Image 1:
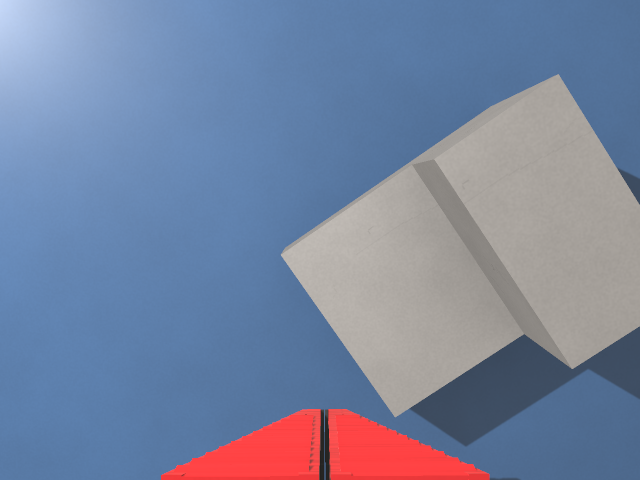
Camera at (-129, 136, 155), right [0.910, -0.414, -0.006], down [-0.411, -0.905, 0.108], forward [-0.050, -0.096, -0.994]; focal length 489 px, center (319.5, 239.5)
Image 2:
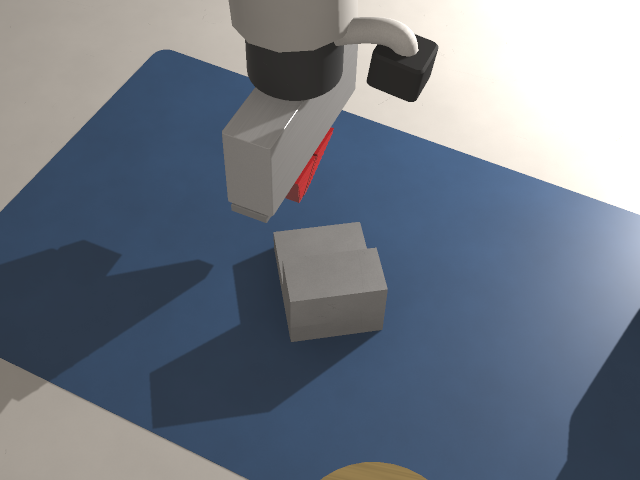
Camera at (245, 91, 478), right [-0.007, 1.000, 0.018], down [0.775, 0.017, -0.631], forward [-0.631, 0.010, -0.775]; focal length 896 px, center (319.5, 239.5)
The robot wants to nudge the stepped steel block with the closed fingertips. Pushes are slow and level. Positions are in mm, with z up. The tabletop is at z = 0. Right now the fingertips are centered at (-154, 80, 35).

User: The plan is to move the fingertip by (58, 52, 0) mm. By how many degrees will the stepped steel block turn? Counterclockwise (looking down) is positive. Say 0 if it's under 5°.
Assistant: -22

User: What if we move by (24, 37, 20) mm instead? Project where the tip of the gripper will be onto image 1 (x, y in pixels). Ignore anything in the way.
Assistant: (357, 275)

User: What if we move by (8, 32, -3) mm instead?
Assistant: (300, 300)

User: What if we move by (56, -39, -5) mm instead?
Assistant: (574, 463)

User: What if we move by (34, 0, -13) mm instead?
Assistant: (435, 357)

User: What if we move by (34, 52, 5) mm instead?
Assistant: (363, 187)

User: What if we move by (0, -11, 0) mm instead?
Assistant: (342, 467)
